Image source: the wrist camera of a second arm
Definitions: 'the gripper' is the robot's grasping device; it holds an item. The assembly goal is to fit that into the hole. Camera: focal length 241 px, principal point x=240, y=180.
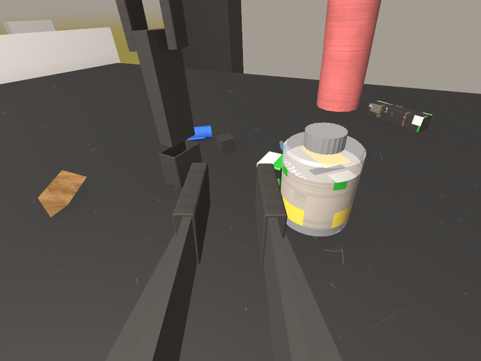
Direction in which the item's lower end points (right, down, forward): [0.04, 0.82, 0.56]
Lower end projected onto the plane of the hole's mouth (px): x=179, y=147
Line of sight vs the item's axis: 67°
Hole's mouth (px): x=179, y=147
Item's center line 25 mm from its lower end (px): x=173, y=115
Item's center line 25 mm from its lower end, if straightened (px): x=173, y=115
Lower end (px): x=178, y=139
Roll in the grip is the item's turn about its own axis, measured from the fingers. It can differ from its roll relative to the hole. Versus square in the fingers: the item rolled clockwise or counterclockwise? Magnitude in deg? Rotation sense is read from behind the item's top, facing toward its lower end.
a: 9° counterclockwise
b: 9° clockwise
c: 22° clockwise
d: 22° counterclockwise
c
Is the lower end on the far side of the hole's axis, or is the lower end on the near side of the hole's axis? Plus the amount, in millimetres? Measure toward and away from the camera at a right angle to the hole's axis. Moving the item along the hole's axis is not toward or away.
Unclear from this view: somewhere between 3 mm to the near side and 8 mm to the far side. A closer look or another angle would help.
